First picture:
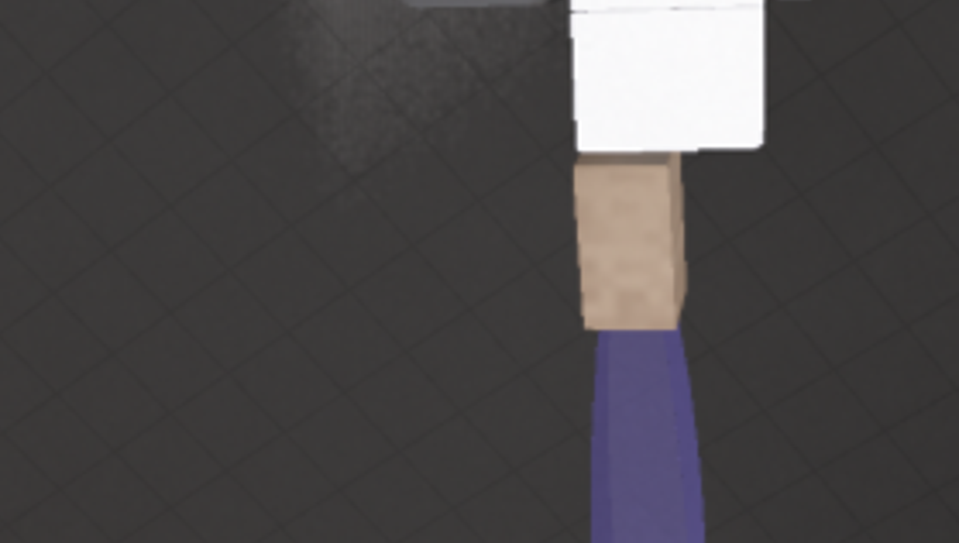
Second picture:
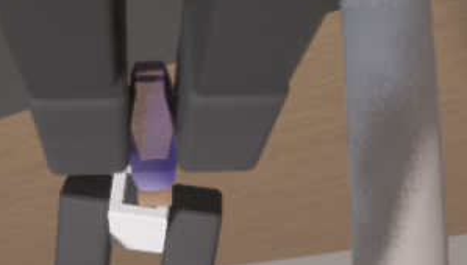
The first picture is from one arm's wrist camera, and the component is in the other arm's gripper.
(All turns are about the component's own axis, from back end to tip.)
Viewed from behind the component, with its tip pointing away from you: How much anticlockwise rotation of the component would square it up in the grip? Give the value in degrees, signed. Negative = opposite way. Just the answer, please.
0
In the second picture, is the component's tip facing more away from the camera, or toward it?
Away
